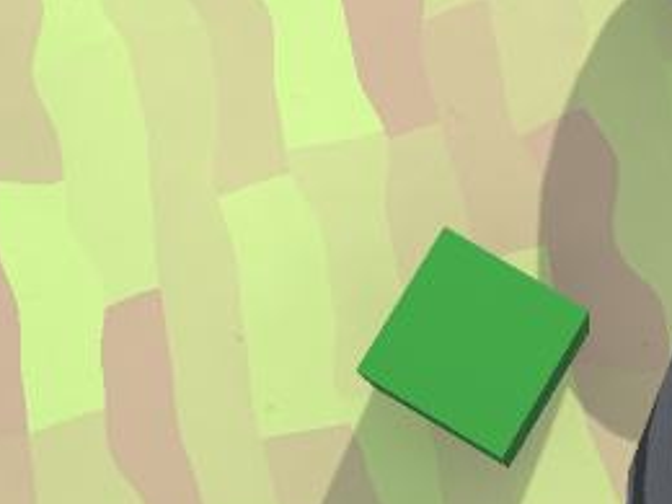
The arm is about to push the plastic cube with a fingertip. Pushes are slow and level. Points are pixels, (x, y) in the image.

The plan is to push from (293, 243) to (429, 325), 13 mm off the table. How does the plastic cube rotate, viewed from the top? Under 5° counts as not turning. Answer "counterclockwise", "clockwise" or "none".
none
